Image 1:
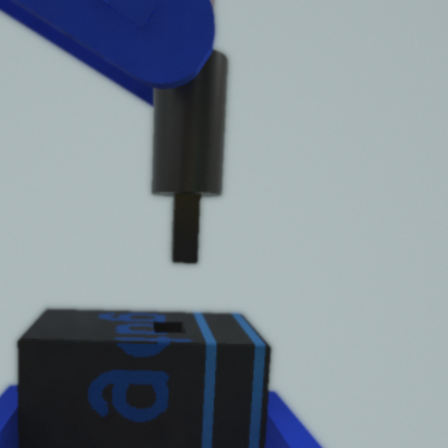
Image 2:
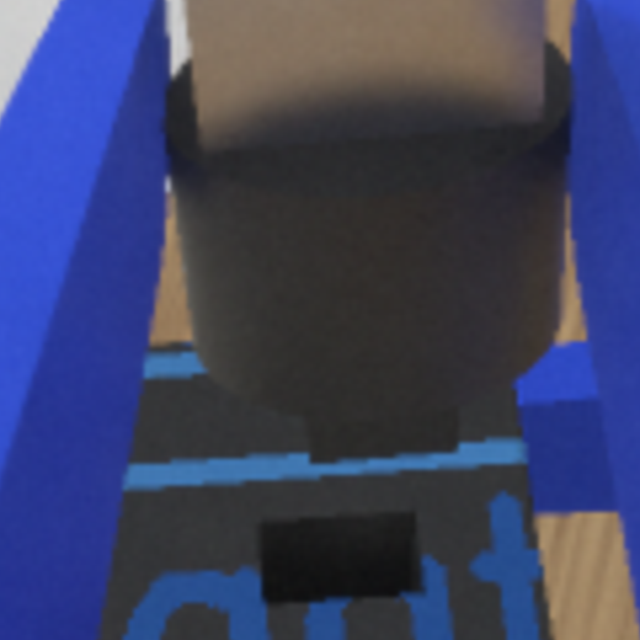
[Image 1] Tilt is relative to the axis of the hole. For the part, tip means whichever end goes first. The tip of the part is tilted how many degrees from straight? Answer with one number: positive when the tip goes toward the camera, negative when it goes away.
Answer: +3°
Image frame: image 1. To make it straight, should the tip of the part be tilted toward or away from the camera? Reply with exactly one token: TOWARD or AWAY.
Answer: AWAY
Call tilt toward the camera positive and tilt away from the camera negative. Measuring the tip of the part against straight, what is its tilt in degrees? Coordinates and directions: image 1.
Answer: +3°
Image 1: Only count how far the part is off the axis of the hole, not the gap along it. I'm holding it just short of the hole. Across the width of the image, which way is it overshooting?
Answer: To the right.
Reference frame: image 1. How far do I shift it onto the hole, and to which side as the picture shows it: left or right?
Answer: 1.8 mm to the left
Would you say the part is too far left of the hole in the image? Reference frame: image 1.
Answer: No
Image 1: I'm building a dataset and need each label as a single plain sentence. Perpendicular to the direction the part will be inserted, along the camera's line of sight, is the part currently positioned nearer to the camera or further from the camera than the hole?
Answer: It is positioned nearer to the camera.
